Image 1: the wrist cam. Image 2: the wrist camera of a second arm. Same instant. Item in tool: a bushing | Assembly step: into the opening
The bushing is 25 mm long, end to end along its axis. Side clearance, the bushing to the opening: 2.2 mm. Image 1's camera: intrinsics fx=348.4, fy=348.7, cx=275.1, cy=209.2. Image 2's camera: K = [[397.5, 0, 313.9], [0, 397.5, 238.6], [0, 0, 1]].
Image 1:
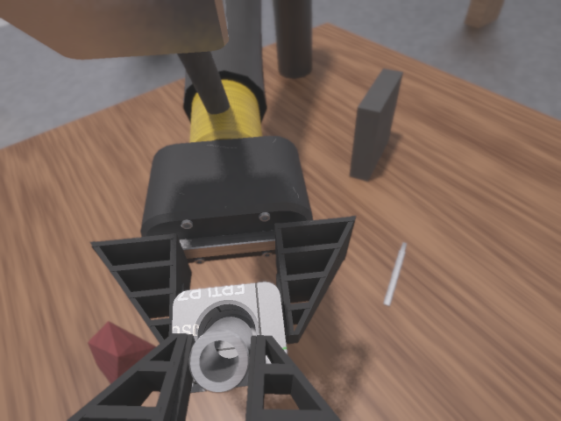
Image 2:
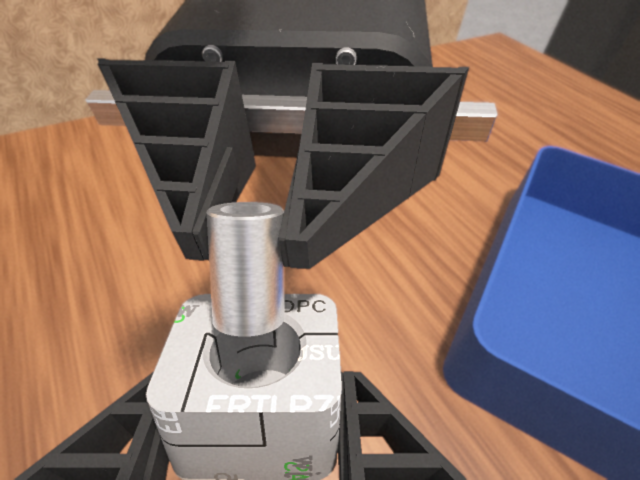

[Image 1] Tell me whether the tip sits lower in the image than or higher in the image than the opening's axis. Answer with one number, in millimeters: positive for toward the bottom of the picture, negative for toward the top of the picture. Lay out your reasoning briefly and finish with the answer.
Tip at x=229, y=341, opening at x=226, y=333
Gap along the axis ≈ 4.6 mm
Pushed straight in, it lands at x=231, y=343
Its miss has a component of 9.9 px toward the bottom of the picture
Scale that way ≈ 3.11 px/mm
Offset = 9.9 / 3.11 = 3.2 mm
So: 3.2

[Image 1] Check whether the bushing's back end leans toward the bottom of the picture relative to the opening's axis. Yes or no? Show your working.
Tip at x=229, y=341
20 mm back along its center line: x=221, y=356
If it were straight, that would be at x=221, y=333
The difference has a component of 22.6 px toward the bottom of the picture
At about 3.92 px/mm, that's 22.6 / 3.92 = 5.8 mm
Its back end leans asin(5.8 / 20) = 17° that way, so its tip points toward the top of the picture
So: yes

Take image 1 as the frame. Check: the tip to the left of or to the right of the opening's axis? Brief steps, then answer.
Tip at x=229, y=341, opening at x=226, y=333
Gap along the axis ≈ 4.6 mm
Pushed straight in, it lands at x=231, y=343
Its miss has a component of 5.3 px to the right
Scale that way ≈ 2.93 px/mm
Offset = 5.3 / 2.93 = 1.8 mm
So: right
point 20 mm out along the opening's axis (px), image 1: x=218, y=324
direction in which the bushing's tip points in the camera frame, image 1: [-0.02, 0.17, 0.99]
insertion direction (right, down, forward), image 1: [-0.01, 0.45, 0.89]
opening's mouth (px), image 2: x=255, y=344
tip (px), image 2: x=248, y=318
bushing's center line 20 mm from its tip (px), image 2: x=246, y=231
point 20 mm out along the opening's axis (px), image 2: x=246, y=272
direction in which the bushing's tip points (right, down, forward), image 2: [-0.02, 0.96, 0.28]
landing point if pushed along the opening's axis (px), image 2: x=250, y=332

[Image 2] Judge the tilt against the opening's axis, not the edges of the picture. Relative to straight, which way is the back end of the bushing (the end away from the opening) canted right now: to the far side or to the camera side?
Far side

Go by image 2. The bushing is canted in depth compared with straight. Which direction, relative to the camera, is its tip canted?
Toward the camera

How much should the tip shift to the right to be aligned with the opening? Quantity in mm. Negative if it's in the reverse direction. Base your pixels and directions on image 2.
0.7

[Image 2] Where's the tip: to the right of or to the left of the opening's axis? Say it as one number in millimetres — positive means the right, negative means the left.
-0.7
